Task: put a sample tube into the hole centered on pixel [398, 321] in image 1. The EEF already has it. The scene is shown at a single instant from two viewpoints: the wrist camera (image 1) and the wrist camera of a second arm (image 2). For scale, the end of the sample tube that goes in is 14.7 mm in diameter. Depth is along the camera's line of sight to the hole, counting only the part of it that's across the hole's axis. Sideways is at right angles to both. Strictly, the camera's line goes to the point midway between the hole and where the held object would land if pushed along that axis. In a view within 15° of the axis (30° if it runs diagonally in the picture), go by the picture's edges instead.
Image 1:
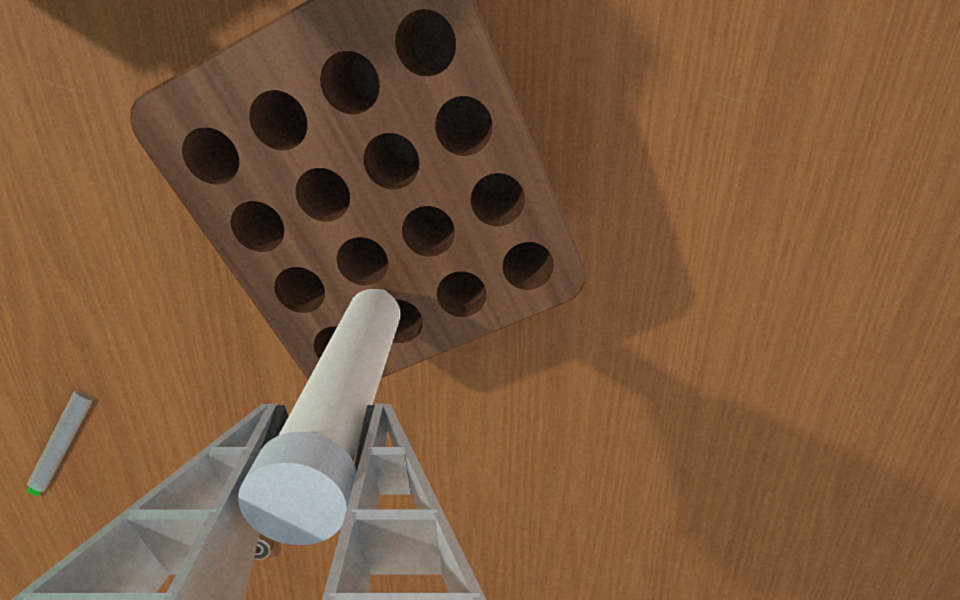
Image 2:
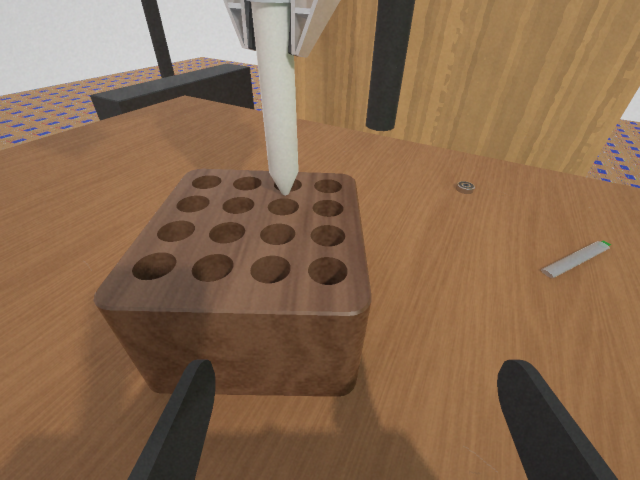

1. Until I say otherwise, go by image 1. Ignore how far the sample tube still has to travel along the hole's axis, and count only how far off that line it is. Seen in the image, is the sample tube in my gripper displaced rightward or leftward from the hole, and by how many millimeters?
Leftward, 7.4 mm

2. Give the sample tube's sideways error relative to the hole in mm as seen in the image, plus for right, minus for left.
-7.4 mm

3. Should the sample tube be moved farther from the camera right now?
Yes

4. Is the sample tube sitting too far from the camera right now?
No

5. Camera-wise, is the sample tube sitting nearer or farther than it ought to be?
nearer
